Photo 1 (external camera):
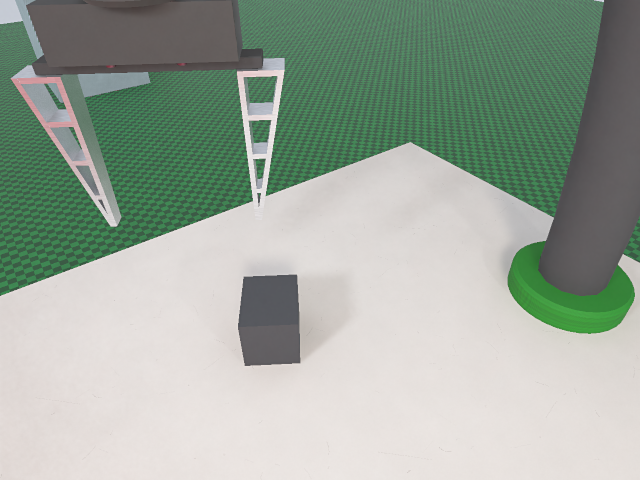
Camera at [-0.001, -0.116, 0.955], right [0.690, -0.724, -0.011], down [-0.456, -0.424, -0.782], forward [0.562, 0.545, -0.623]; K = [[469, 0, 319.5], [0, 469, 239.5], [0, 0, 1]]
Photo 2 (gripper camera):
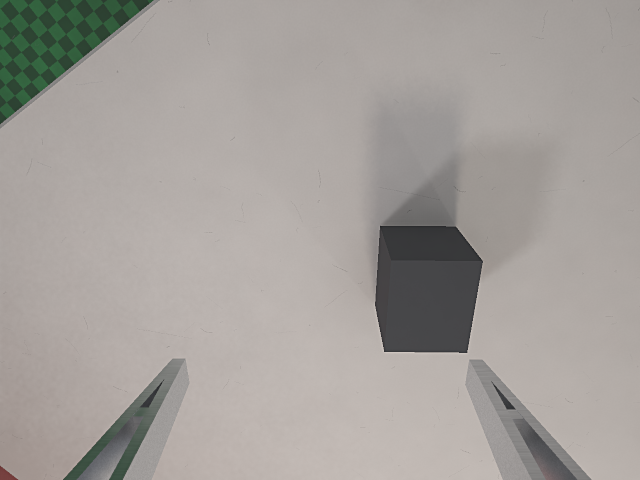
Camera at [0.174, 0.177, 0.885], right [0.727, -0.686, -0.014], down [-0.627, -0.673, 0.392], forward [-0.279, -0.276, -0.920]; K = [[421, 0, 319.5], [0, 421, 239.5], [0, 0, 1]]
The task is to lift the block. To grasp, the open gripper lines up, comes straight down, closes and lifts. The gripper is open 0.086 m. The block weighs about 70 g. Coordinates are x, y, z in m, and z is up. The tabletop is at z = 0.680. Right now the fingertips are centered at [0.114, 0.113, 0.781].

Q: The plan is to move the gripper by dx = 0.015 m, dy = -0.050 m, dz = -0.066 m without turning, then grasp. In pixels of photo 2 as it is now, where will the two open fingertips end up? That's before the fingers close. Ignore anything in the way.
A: [330, 321] and [512, 321]

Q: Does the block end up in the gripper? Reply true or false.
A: true
